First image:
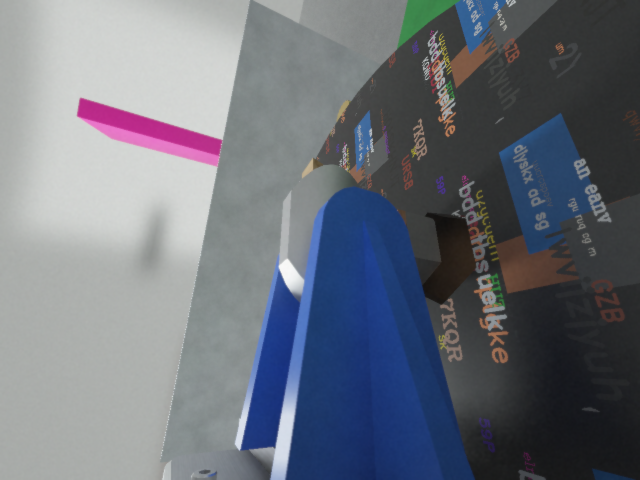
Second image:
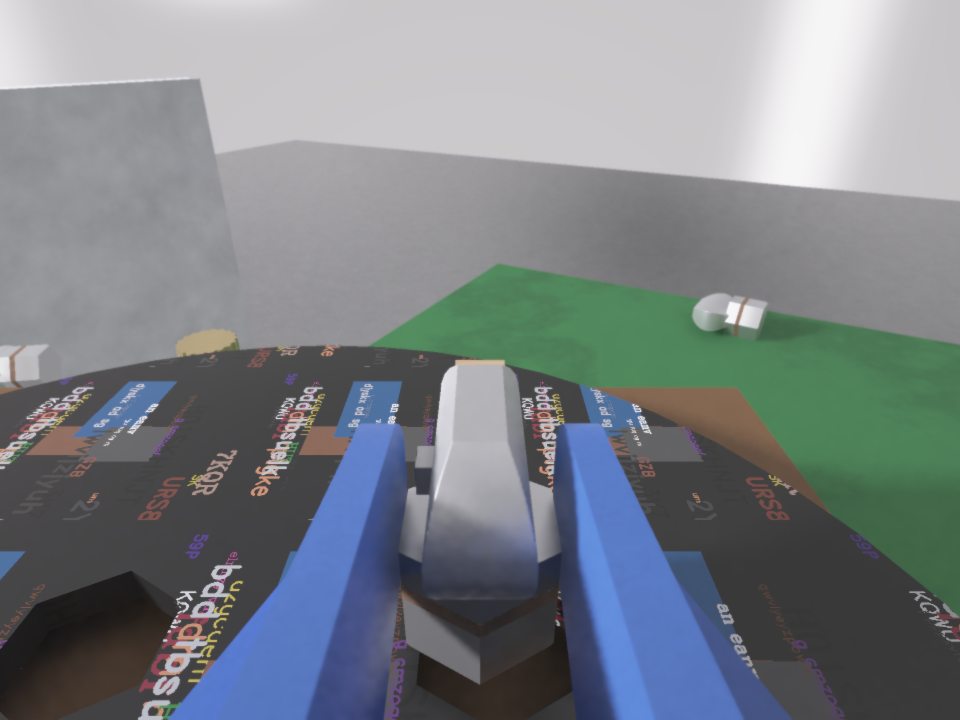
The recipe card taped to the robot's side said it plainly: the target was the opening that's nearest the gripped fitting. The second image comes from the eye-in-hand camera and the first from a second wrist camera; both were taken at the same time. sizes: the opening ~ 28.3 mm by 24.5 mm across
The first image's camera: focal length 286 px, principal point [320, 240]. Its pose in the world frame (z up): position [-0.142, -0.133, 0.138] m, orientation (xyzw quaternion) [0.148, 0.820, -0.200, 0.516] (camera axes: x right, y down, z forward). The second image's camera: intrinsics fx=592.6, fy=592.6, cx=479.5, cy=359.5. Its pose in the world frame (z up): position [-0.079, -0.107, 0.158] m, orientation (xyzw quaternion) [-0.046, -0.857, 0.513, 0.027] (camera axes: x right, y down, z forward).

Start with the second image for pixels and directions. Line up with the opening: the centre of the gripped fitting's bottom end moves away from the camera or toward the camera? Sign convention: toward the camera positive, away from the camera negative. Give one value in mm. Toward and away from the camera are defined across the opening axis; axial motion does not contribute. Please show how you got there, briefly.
The second image: tip at [480, 612], opening at [498, 641]
The first image: tip at [411, 253], opening at [434, 255]
Let g be the gap along the axis, d the offset away from the second image's camera, and s the offset to the right in the second image
s ≈ -2.9 mm
In the second image it looks 3.9 mm out along the axis: 0.59 g + 0.8 d + 0.02 s = 3.9
In the first image it looks 0.7 mm across the axis (down is positive): -0.9 d - 0.43 s = 0.7
Solving: g = 5.9 mm, d = 0.6 mm
Final answer: 0.6
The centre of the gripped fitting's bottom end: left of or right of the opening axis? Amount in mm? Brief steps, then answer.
Tip at [480, 612], opening at [498, 641]
Gap along the axis ≈ 5.7 mm
Pushed straight in, it lands at [480, 637]
Its miss has a component of 18.7 px left
Scale that way ≈ 6.36 px/mm
Offset = 18.7 / 6.36 = 2.9 mm
Final answer: 2.9 mm left
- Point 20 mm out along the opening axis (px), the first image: [376, 243]
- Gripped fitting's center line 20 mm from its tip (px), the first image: [352, 241]
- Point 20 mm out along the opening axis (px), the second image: [500, 548]
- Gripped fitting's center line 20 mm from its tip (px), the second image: [480, 513]
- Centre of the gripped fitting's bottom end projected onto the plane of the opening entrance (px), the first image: [426, 256]
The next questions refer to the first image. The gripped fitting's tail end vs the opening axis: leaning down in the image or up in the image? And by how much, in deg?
0 degrees
